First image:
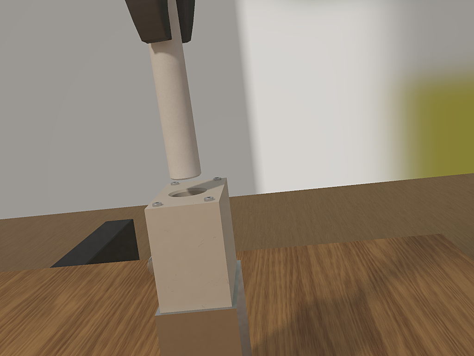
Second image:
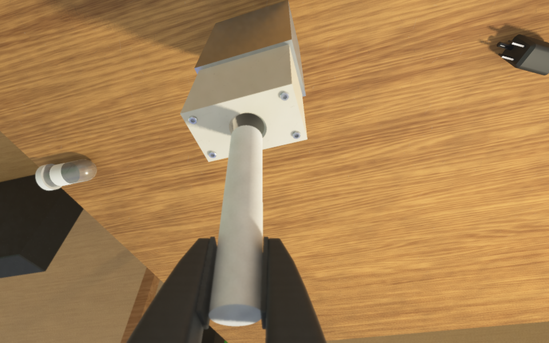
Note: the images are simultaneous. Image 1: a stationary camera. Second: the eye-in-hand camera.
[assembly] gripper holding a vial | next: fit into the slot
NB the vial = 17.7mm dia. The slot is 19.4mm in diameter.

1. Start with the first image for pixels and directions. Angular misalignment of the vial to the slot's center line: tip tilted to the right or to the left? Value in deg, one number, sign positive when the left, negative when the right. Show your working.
Tip at (185, 176)
50 mm back along its center line: (172, 86)
If it were straight, that would be at (173, 86)
The difference has a component of 1.7 px to the left
At about 1.85 px/mm, that's 1.7 / 1.85 = 0.9 mm
Its back end leans asin(0.9 / 50) = 1° that way, so its tip points to the right
Answer: -1
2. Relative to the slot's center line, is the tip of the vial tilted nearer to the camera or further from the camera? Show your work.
If it were straight, the vial would be seen about 81° from end-on
It's seen about 79° from end-on
Its back end leans 81 - 79 = 2° nearer to the camera, so its tip points further from the camera
Answer: further
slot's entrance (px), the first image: (187, 192)
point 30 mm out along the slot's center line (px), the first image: (180, 139)
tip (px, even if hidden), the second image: (246, 137)
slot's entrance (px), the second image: (247, 128)
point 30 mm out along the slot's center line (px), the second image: (243, 161)
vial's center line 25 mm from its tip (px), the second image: (245, 166)
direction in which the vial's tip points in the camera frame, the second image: [-0.04, -0.68, 0.73]
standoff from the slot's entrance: 9.0 mm
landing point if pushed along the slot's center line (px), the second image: (247, 128)
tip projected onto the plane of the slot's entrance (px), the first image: (188, 192)
